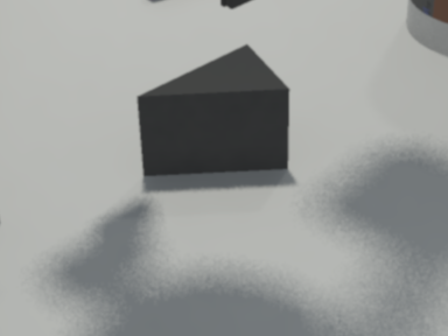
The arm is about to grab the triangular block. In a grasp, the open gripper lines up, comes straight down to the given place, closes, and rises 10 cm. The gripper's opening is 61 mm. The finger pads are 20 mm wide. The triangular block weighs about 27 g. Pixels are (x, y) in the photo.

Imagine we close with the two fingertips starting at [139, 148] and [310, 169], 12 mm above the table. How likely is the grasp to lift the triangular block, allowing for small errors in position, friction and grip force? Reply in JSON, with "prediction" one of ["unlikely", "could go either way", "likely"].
{"prediction": "could go either way"}
